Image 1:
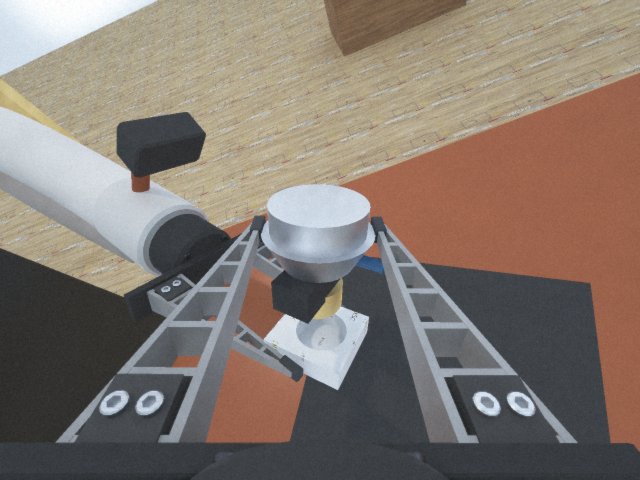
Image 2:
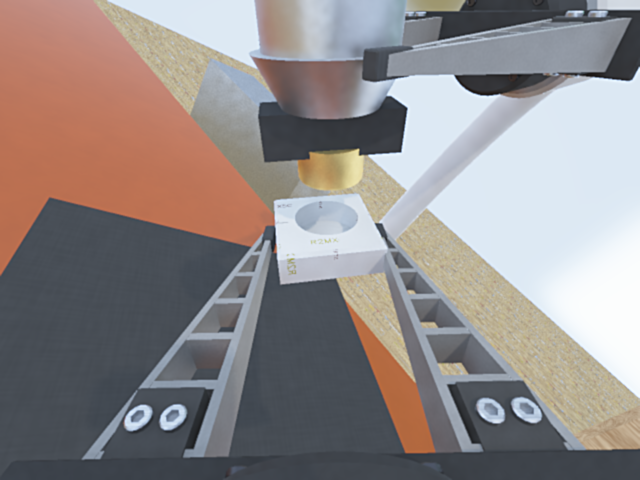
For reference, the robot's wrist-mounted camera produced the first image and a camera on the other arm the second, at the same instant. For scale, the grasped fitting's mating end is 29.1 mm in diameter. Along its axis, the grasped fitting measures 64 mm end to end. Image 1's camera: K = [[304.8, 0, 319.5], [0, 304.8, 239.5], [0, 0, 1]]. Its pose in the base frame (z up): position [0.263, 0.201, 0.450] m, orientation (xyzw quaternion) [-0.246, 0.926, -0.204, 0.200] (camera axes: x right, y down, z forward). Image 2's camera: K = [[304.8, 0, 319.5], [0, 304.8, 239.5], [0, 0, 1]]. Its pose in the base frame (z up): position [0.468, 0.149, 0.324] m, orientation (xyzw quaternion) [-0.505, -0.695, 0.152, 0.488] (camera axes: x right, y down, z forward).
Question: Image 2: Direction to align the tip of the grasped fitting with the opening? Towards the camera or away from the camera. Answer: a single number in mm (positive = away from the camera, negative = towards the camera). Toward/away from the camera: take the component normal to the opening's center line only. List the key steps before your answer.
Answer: Image 2: tip at (330, 176), opening at (326, 216)
Image 1: tip at (317, 302), opening at (321, 329)
Let g be the gap along the axis, d the offset away from image 2's camera, and s the offset to the right in image 2
s ≈ 1.8 mm
In image 2 it looks 18.4 mm out along the axis: 0.84 g + 0.54 d = 18.4
In image 1 it looks 15.5 mm out along the axis: 0.66 g - 0.44 d - 0.6 s = 15.5
Solving: g = 23.5 mm, d = -2.5 mm
So: 2.5
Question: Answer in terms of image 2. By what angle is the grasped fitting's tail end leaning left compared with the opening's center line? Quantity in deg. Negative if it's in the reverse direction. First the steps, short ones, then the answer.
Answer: Tip at (330, 176)
50 mm back along its center line: (330, 47)
If it were straight, that would be at (332, 47)
The difference has a component of 1.9 px left
At about 2.79 px/mm, that's 1.9 / 2.79 = 0.7 mm
Its tail end leans asin(0.7 / 50) = 1° that way, so its tip points right
So: 1
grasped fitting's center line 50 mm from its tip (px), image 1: (318, 228)
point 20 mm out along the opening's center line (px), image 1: (321, 306)
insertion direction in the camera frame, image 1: [-0.01, 0.85, 0.53]
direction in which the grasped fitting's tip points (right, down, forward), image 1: [-0.02, 0.85, 0.52]
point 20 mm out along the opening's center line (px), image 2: (326, 180)
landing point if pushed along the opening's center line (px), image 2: (329, 219)
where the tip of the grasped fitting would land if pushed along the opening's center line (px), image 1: (316, 329)
